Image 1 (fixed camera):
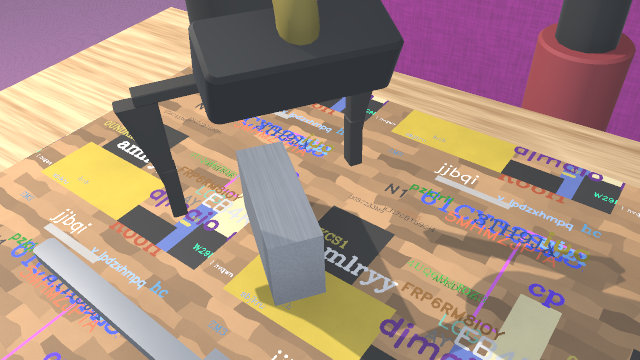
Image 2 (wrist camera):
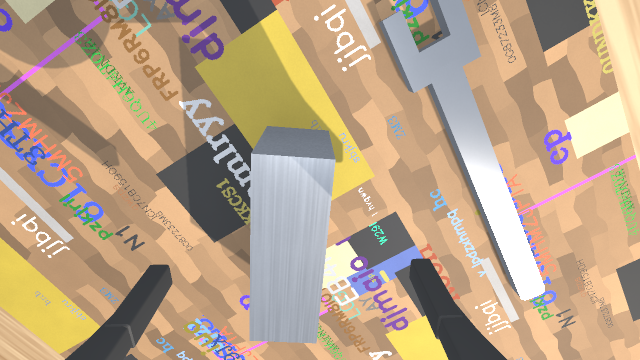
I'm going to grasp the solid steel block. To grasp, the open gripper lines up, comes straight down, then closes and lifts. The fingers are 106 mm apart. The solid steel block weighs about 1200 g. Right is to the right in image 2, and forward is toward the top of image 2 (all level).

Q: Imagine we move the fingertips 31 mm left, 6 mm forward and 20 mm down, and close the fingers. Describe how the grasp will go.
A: It's held firmly, and lifts cleanly.
